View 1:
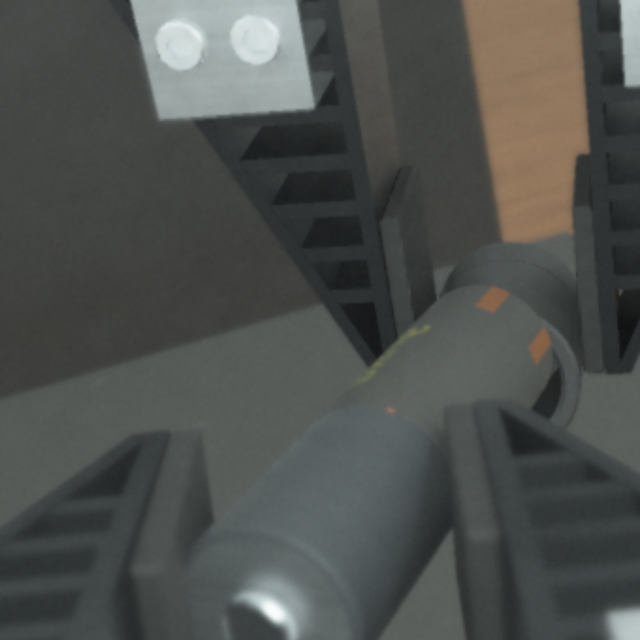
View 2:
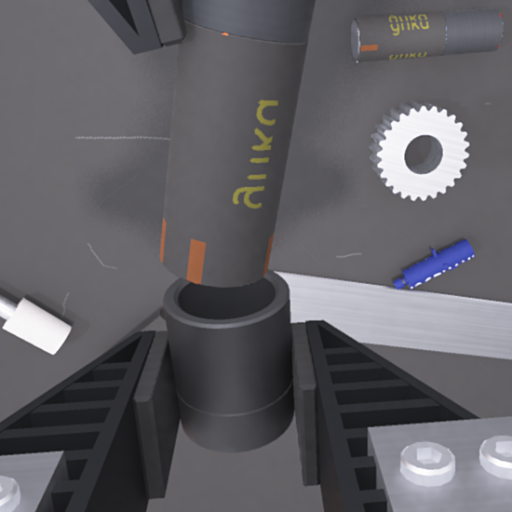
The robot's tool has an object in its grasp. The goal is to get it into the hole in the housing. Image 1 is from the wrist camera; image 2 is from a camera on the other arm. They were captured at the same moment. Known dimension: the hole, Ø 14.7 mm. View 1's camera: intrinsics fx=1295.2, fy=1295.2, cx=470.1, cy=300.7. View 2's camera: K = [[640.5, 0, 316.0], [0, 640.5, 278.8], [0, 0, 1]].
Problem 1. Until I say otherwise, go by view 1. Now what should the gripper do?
Swing the object's tail end 11.2 degrees right and 3.7 degrees to the near side, pivoting on its tip. Move the object 2 mm right and 8 mm to the far side. Then push it straight in.
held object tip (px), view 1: (486,349)
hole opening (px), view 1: (495,385)
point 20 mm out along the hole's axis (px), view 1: (475,467)
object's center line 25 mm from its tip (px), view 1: (397,458)
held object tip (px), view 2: (214,262)
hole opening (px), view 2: (226,291)
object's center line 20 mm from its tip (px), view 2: (234,114)
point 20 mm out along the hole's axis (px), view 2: (214,164)
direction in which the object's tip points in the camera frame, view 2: [-0.19, 0.87, 0.46]
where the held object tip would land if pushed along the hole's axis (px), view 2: (220,319)
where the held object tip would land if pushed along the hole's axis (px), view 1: (494,318)
